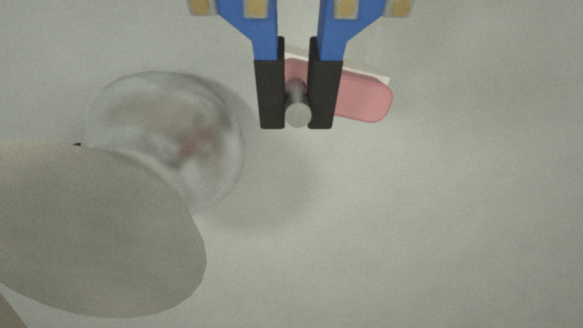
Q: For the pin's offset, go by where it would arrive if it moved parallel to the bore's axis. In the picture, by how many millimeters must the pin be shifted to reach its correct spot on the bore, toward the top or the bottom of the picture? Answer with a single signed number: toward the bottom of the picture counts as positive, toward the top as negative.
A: +0.9 mm
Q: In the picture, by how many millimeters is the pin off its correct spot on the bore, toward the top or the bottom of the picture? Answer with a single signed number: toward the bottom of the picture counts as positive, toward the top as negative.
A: -0.9 mm
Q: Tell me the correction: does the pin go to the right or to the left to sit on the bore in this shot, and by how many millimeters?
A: To the right, 1.0 millimeters
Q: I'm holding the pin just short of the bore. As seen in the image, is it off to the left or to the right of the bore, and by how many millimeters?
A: To the left, 1.0 mm
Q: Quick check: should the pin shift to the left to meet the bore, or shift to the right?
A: It should shift to the right.
